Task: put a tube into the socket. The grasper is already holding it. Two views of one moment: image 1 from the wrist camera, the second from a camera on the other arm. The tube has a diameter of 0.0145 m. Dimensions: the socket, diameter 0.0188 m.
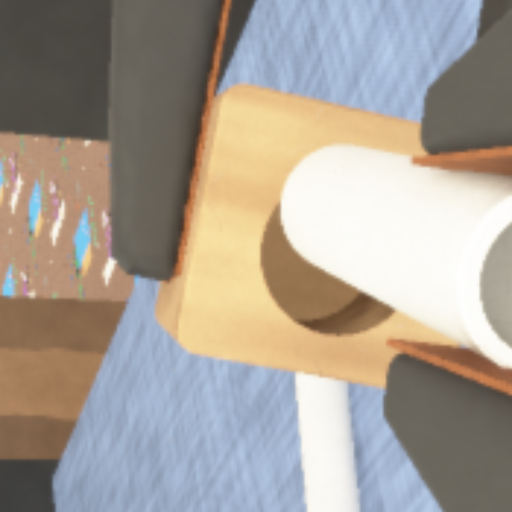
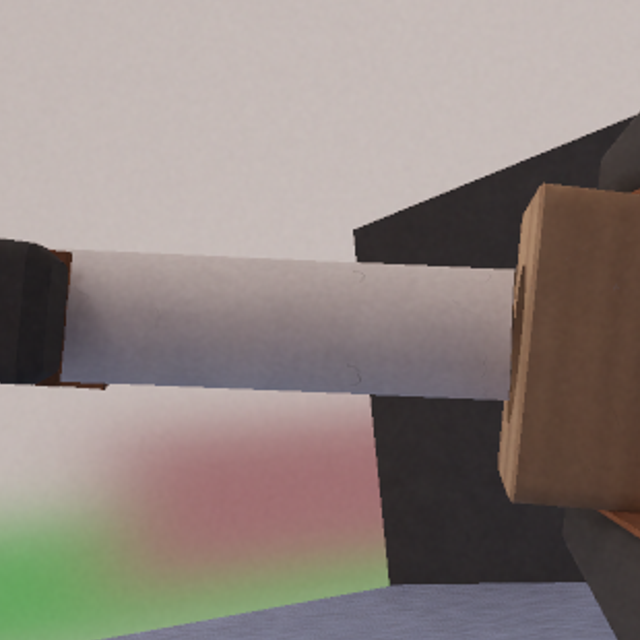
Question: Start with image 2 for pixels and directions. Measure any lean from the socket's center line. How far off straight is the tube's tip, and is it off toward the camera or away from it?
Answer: 4.0°, toward the camera
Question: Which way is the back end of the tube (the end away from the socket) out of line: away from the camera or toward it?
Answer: Away from the camera
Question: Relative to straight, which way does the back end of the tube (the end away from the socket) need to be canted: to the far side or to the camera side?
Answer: Camera side
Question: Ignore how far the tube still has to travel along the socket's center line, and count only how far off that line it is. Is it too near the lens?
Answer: Yes
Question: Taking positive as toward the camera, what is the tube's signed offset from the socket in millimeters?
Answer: +5.3 mm
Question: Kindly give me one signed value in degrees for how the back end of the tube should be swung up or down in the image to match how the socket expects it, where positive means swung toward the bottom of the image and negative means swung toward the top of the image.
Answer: -3.3°
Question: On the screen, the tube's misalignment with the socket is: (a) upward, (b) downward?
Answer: (a) upward
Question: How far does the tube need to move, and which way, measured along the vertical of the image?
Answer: 1.0 mm toward the bottom
